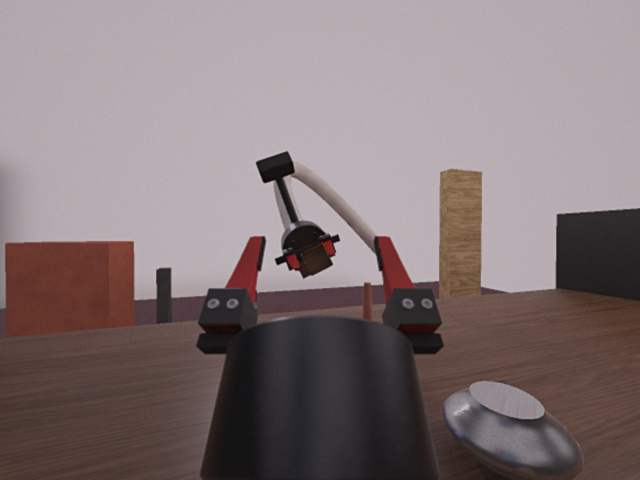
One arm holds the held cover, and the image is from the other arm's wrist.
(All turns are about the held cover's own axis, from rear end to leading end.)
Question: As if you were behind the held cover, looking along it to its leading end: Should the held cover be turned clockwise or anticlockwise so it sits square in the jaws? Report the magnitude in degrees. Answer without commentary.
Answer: 5° anticlockwise

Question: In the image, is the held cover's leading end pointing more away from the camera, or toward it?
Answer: toward

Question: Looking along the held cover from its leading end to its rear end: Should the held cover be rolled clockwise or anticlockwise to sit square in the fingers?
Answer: clockwise
